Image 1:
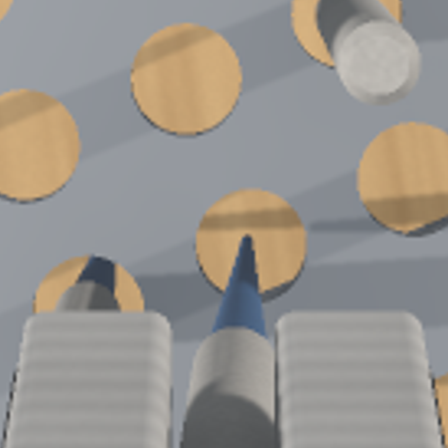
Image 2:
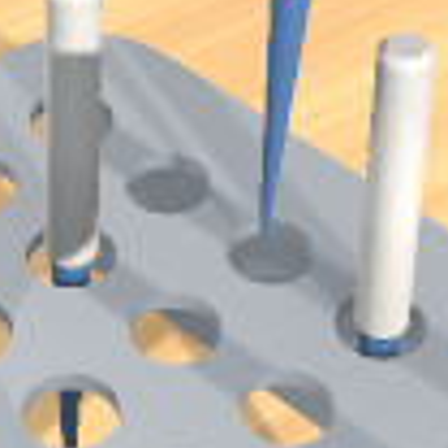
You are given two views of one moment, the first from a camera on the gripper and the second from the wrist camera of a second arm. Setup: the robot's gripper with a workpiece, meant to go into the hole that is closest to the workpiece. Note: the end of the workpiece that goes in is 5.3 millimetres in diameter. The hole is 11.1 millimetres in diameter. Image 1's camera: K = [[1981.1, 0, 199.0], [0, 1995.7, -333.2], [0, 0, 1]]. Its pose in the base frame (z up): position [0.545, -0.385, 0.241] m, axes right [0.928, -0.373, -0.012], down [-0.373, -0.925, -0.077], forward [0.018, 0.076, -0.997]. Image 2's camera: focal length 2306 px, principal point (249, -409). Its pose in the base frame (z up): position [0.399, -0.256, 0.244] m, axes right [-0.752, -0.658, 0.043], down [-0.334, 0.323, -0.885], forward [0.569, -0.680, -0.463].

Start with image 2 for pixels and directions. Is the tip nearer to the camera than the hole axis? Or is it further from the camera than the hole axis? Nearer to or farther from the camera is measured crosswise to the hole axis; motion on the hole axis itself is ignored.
Nearer
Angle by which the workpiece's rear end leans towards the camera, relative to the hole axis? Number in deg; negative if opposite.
+1
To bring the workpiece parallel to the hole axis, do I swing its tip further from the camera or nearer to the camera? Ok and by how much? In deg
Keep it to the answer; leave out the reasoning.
Nearer, 1 degree
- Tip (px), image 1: (247, 240)
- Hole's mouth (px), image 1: (251, 246)
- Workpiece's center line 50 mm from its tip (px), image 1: (232, 406)
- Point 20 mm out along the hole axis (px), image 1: (254, 294)
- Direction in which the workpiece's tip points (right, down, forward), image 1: [0.04, 0.05, 1.00]
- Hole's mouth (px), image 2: (270, 251)
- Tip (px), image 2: (263, 232)
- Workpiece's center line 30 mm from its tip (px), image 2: (285, 38)
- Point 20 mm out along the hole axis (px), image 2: (278, 124)
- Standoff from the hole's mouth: 3.9 mm
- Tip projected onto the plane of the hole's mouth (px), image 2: (262, 257)
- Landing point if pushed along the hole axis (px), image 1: (246, 231)
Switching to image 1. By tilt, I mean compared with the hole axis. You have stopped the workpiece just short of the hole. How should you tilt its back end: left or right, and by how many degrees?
Right, 2°
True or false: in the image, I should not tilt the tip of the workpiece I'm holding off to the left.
False
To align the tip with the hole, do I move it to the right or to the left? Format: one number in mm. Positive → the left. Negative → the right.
-0.5
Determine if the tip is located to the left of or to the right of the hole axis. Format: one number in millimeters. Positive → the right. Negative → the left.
-0.5
